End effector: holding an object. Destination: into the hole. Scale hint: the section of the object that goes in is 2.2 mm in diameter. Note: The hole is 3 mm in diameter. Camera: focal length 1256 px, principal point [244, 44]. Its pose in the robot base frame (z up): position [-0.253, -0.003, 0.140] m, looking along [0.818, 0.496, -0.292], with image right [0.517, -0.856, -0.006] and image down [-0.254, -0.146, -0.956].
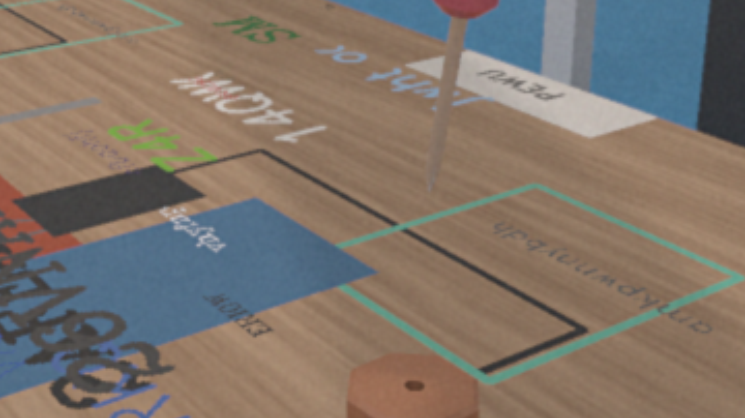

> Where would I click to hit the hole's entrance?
[414, 385]
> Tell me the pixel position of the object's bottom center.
[429, 191]
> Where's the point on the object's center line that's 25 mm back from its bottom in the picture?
[456, 33]
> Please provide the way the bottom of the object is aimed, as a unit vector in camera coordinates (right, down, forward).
[-0.09, 0.90, 0.43]
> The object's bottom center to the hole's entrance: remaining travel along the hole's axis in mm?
28.8 mm
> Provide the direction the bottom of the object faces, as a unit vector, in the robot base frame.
[0.07, 0.16, -0.99]
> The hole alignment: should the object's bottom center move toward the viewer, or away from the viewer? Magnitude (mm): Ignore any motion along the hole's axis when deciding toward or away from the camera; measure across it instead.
toward, 5.2 mm
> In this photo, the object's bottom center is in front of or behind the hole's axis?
behind
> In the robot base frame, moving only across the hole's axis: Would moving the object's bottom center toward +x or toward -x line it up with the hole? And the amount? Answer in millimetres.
-x, 5.2 mm
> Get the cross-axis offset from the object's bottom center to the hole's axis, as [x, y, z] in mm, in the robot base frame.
[-5.2, -1.1, 0.0]
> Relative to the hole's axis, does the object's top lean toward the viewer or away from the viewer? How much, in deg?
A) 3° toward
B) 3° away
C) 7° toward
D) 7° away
C
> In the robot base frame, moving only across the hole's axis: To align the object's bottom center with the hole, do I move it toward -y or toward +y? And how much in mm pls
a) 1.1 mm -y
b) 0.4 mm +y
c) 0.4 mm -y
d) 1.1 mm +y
a
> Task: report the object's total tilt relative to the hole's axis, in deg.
10°
